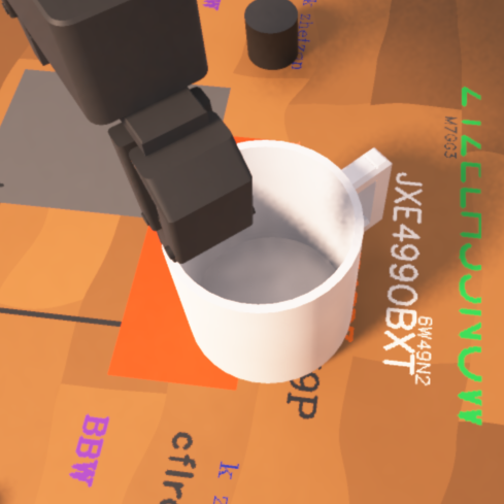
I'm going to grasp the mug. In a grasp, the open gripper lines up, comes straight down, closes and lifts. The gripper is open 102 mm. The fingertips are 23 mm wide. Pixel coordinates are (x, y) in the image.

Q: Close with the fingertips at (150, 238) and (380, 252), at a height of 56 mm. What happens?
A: It's held firmly, and lifts cleanly.
